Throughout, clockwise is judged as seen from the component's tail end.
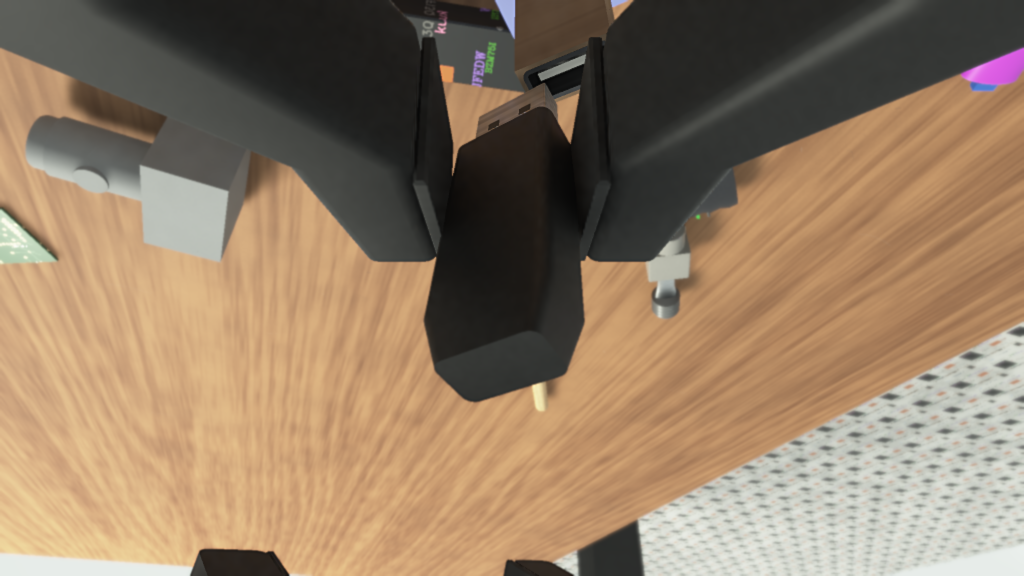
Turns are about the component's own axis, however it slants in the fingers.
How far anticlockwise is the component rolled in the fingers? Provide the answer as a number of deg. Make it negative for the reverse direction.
30
